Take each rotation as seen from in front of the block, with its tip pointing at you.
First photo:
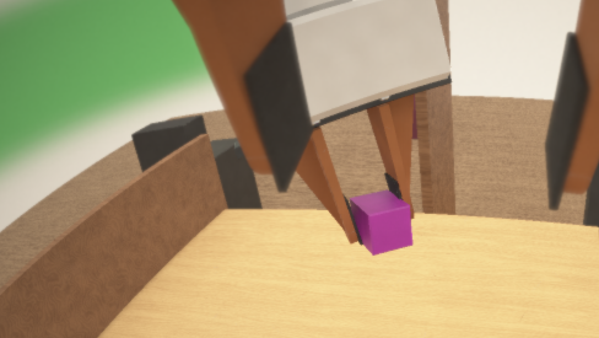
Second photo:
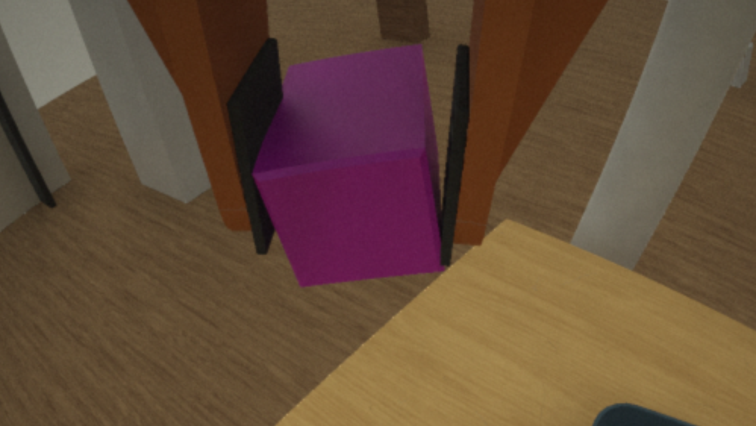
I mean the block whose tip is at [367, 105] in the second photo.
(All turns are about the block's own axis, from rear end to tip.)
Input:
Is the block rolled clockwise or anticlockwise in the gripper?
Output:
clockwise
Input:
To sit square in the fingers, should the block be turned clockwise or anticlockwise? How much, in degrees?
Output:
anticlockwise, 11°
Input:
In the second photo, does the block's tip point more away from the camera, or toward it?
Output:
away
